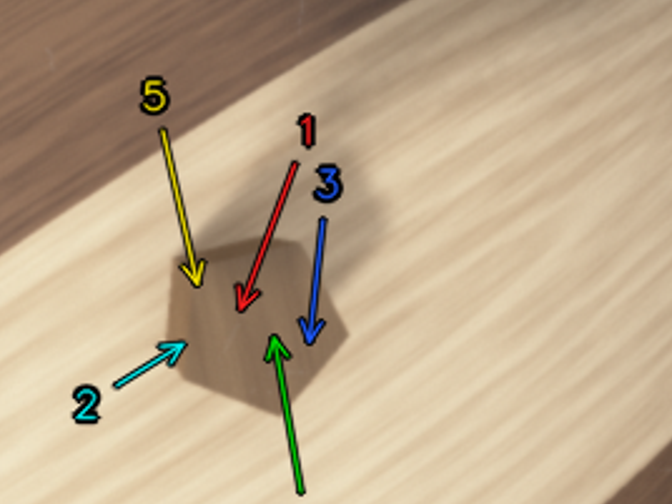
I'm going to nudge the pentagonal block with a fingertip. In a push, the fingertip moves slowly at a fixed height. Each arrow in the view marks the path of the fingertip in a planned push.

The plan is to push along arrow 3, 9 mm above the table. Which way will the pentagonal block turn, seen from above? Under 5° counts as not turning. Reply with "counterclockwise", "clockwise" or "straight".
clockwise
